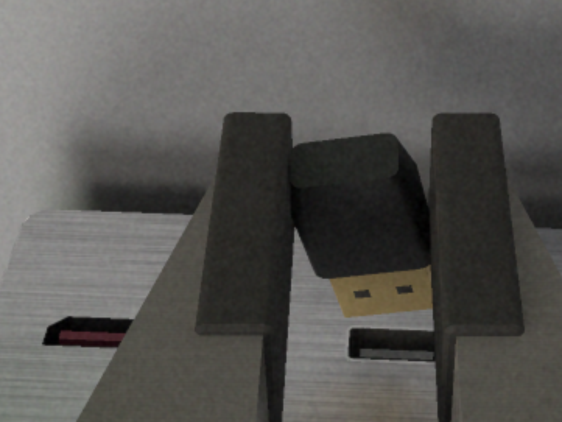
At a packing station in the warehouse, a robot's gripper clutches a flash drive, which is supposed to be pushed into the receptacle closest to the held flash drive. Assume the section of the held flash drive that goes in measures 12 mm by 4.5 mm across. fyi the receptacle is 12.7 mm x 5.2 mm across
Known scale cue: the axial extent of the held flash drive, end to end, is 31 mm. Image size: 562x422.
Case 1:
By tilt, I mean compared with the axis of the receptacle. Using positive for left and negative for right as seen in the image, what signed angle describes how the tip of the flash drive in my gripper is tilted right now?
-9.9°
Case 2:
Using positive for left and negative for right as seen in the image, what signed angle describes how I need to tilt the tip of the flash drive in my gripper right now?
9.9°
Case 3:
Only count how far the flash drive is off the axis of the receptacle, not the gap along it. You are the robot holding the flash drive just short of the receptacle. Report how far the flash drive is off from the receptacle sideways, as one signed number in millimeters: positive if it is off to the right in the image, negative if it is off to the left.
-1 mm
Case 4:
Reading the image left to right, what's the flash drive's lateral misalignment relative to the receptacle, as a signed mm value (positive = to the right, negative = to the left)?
-1 mm
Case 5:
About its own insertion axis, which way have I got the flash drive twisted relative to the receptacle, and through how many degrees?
Counterclockwise, through 2.9 degrees.
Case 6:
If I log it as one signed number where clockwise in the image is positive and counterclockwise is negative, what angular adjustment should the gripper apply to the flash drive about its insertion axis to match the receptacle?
2.9°
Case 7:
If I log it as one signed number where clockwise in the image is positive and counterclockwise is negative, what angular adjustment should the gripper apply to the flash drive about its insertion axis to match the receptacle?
2.9°
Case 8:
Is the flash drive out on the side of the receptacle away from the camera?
No
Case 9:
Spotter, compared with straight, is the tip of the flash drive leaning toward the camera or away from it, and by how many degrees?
Away from the camera, 13.3°
